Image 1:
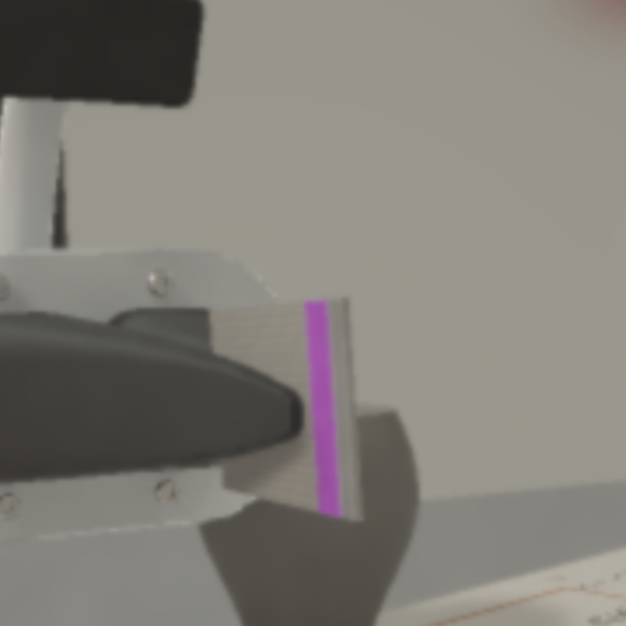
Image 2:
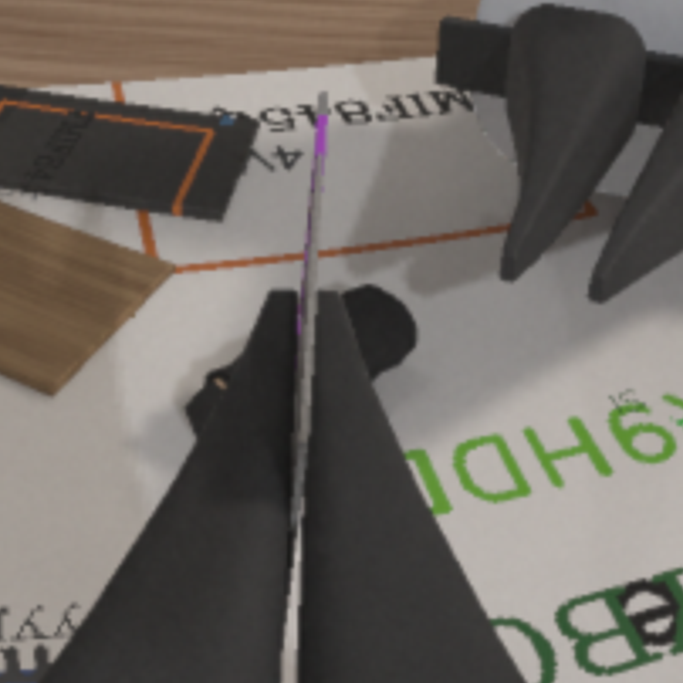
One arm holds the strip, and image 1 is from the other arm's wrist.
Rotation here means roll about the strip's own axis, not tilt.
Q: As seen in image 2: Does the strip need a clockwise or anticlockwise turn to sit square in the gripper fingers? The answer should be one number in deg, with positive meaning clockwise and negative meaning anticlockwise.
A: -2.5
